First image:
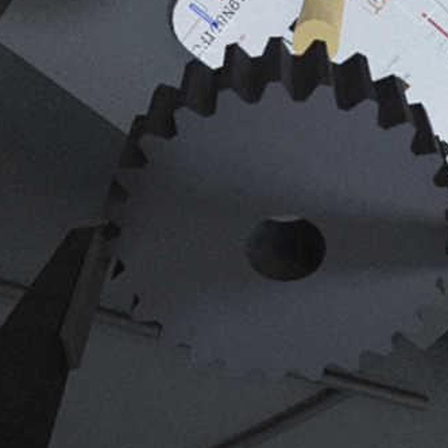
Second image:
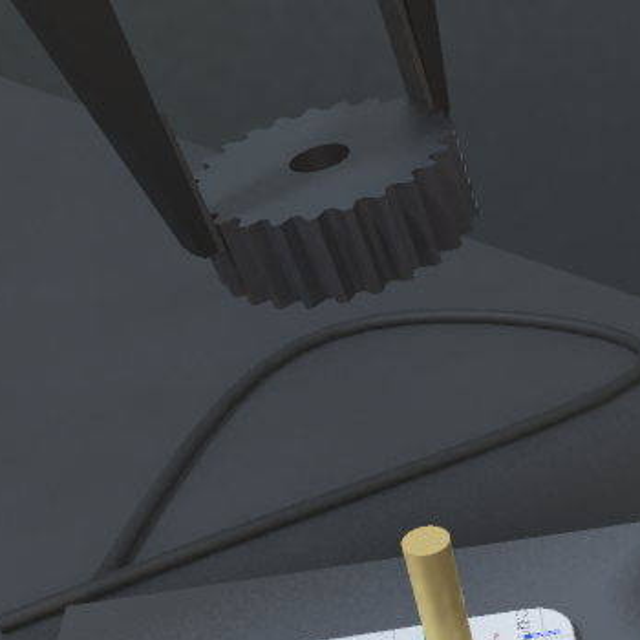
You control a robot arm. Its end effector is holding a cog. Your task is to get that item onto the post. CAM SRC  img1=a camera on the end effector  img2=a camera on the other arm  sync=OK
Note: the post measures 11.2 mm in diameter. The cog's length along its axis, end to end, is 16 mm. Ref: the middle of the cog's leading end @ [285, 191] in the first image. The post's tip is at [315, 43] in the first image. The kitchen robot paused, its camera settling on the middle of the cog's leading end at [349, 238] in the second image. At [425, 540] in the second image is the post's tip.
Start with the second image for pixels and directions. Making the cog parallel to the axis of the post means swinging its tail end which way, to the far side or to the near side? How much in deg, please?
0 degrees
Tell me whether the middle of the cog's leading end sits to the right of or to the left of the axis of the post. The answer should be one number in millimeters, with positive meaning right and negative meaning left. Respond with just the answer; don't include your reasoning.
0
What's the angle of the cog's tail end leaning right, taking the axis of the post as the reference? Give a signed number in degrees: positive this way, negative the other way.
-7
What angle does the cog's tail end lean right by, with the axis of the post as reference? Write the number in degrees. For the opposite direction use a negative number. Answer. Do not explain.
-7
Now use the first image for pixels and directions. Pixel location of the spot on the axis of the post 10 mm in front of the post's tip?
[312, 56]
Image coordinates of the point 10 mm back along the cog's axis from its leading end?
[285, 225]
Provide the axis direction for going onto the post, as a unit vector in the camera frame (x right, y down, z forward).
[0.04, -0.48, 0.88]
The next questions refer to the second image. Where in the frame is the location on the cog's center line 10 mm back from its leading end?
[331, 189]
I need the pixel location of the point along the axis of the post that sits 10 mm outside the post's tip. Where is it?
[417, 505]
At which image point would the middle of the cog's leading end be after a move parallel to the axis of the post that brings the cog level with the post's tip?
[423, 539]
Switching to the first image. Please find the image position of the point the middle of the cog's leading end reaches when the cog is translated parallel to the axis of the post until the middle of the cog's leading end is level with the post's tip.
[315, 46]
